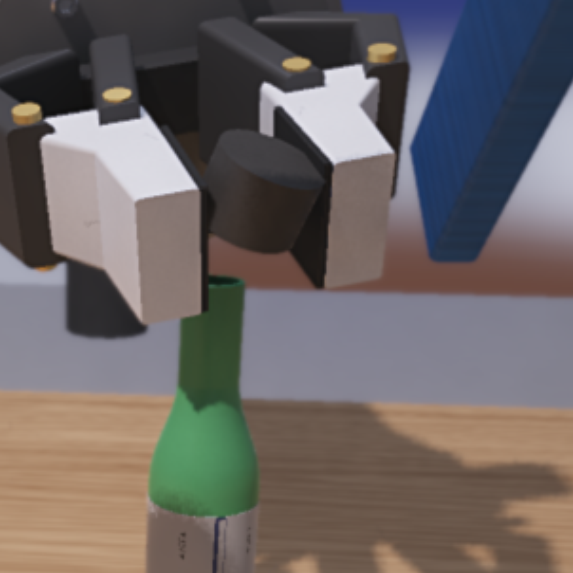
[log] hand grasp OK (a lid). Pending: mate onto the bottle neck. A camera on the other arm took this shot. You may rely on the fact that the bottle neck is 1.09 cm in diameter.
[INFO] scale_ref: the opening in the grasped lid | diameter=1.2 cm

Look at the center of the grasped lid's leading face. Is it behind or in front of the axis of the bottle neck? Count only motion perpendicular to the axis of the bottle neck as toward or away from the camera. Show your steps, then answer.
Bottom at [242, 223], bottle neck at [213, 280]
Gap along the axis ≈ 11.4 mm
Pushed straight on, it lands at [238, 297]
Its miss has a component of 16.2 px toward the viewer
Scale that way ≈ 1.15 px/mm
Offset = 16.2 / 1.15 = 14.1 mm
Answer: in front

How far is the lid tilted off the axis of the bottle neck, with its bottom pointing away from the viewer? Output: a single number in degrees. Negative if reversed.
19

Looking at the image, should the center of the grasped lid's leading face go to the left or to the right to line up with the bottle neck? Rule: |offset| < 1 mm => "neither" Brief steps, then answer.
Bottom at [242, 223], bottle neck at [213, 280]
Gap along the axis ≈ 11.4 mm
Pushed straight on, it lands at [238, 297]
Its miss has a component of 25.6 px to the right
Scale that way ≈ 6.16 px/mm
Offset = 25.6 / 6.16 = 4.2 mm
Answer: left

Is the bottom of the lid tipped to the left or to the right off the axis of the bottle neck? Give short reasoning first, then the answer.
Bottom at [242, 223]
10 mm back along its center line: [269, 166]
If it were straight, that would be at [246, 157]
The difference has a component of 22.8 px to the right
At about 6.76 px/mm, that's 22.8 / 6.76 = 3.4 mm
Its top leans asin(3.4 / 10) = 20° that way, so its bottom points to the left
Answer: left
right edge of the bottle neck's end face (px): [246, 281]
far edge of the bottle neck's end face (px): [214, 274]
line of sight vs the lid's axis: 66 degrees
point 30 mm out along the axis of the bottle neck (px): [222, 95]
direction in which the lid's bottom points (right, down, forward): [-0.31, 0.74, 0.60]
